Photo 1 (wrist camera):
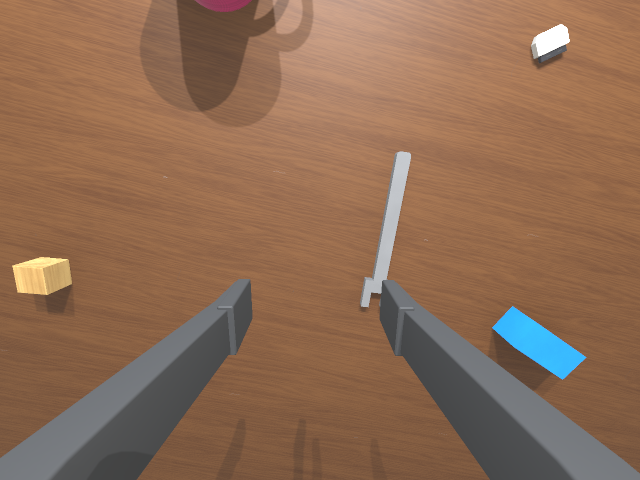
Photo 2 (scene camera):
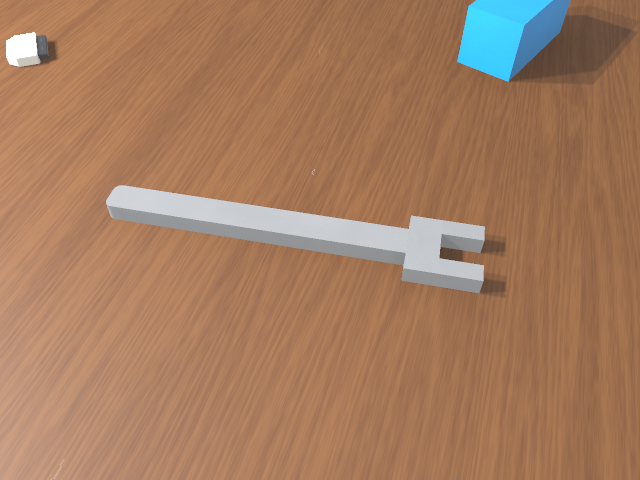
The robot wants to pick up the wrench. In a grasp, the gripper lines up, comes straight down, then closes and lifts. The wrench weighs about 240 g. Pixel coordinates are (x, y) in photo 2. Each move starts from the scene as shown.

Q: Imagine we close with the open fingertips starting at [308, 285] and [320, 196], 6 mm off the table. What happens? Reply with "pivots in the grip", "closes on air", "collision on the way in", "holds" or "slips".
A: holds

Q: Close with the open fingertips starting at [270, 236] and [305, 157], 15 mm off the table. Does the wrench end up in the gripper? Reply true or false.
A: false

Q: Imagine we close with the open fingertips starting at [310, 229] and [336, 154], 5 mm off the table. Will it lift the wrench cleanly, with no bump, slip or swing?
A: No

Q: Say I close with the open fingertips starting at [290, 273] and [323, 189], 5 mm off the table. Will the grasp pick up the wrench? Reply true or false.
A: true

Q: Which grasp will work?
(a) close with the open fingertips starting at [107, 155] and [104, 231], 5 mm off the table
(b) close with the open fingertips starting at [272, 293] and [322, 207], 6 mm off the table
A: (b)

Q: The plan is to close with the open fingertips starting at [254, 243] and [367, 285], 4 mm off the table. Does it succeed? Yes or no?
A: No

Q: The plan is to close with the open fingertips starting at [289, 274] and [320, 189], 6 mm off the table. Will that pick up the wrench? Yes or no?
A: Yes

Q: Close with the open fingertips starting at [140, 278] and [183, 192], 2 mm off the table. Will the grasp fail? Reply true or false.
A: false

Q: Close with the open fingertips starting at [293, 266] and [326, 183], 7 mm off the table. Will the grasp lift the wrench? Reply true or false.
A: true
